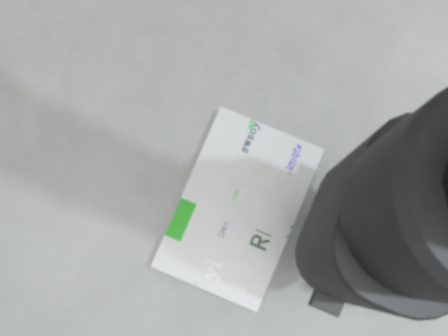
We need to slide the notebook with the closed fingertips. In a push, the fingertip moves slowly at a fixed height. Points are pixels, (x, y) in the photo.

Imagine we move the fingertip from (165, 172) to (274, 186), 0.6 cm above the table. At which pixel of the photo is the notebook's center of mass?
(237, 208)

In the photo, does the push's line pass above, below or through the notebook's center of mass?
Above it

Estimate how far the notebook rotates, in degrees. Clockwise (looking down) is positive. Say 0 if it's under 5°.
34
